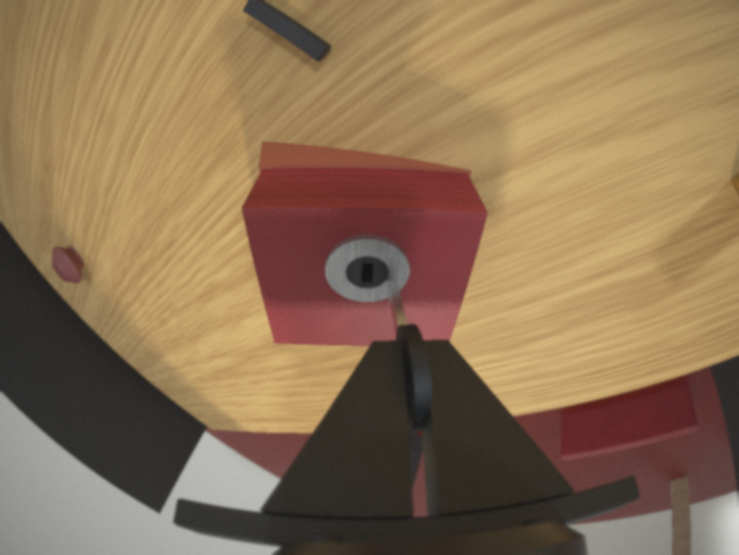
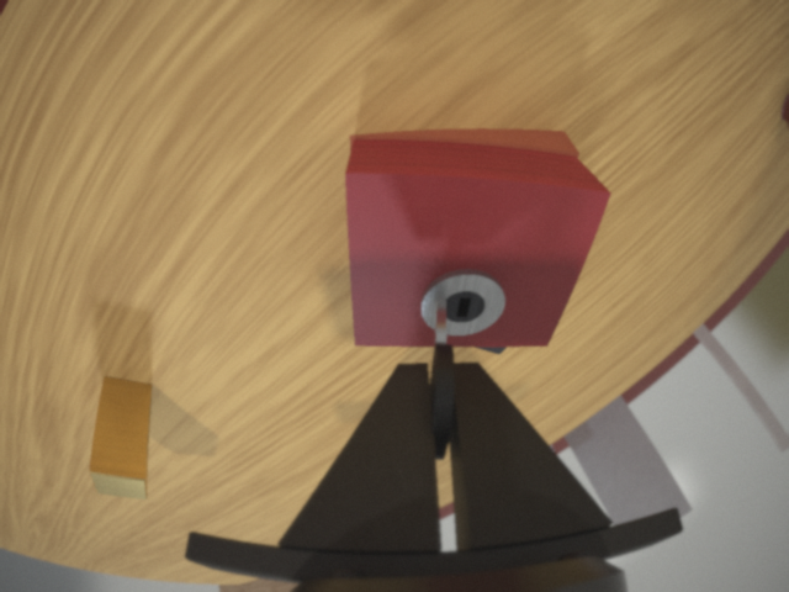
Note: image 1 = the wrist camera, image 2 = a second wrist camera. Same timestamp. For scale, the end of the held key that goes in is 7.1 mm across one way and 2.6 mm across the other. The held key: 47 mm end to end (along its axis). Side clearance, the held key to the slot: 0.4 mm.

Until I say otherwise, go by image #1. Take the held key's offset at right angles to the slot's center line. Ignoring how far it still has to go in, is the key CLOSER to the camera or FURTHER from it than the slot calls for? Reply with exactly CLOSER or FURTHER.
FURTHER
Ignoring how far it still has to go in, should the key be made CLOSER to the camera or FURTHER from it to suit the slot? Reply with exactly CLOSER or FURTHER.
CLOSER
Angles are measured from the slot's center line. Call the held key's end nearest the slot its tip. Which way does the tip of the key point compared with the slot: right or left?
Left
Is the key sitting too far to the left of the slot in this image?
No
